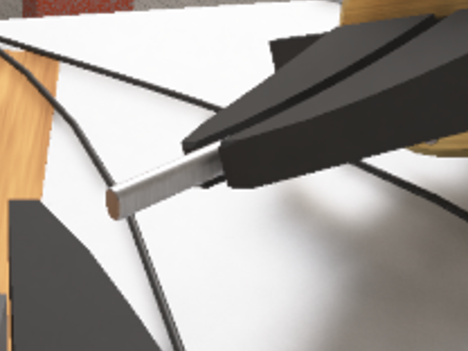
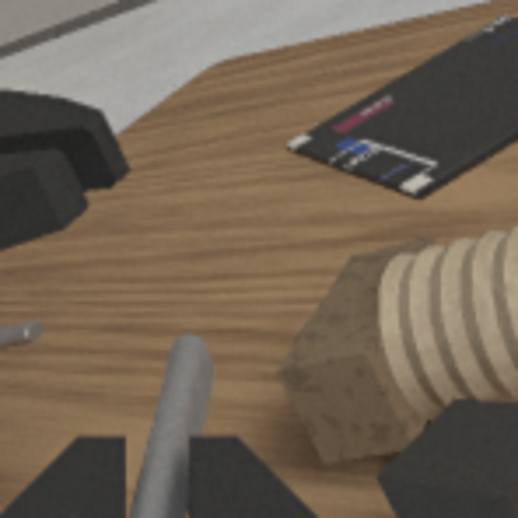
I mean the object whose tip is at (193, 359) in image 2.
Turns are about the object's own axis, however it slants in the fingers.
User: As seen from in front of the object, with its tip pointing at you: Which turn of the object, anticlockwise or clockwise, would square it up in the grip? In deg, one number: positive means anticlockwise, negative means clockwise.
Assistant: 19
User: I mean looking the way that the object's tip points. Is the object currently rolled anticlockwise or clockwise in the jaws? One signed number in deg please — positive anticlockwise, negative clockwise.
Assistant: 19
